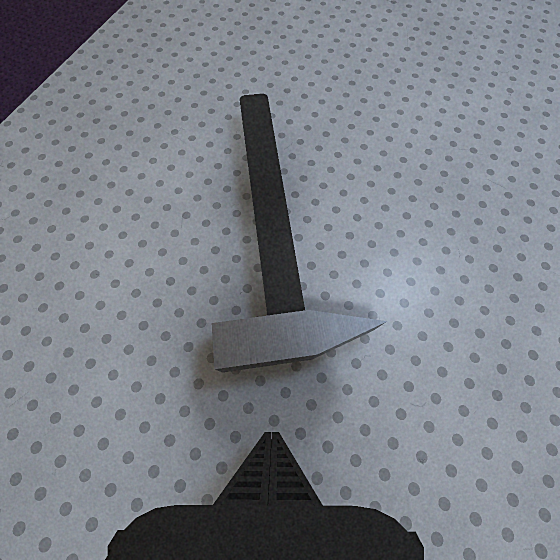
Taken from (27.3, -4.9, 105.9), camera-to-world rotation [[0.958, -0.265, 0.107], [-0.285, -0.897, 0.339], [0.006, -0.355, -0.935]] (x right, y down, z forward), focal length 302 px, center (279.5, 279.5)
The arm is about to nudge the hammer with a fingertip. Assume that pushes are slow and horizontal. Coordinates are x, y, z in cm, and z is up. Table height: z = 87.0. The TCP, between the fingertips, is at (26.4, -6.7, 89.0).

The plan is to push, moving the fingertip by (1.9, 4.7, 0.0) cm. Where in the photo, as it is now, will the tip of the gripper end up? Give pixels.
(281, 334)

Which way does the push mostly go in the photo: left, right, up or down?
up

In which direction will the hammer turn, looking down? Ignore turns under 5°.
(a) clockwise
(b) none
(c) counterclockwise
b

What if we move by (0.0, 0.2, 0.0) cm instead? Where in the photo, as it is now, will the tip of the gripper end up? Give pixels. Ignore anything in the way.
(270, 431)

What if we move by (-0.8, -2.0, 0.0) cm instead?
(267, 485)

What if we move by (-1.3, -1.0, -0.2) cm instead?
(253, 465)

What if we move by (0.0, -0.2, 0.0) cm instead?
(272, 440)

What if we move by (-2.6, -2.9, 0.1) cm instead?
(235, 522)

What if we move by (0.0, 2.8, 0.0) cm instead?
(257, 379)
